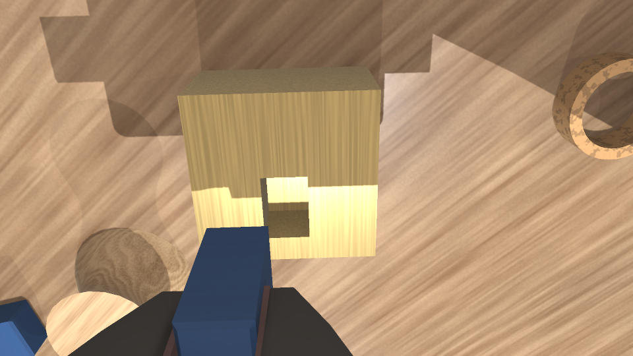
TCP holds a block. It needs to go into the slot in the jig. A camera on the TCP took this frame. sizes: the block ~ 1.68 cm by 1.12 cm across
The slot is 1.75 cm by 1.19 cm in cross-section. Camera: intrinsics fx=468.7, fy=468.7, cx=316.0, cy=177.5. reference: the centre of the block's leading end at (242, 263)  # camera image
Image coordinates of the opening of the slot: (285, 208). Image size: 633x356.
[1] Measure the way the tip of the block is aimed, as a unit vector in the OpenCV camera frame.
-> [-0.02, -0.42, 0.91]
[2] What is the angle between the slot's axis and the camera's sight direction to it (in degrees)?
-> 28
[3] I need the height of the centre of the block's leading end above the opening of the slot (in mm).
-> 31.8
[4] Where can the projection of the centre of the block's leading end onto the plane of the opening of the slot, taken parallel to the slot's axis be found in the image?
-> (257, 189)
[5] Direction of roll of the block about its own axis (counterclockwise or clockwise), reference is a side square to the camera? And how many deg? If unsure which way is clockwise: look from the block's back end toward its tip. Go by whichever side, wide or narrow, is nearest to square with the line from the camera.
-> 15 degrees counterclockwise
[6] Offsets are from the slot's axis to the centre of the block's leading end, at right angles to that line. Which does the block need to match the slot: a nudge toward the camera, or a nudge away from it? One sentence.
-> It needs a nudge away from the camera.
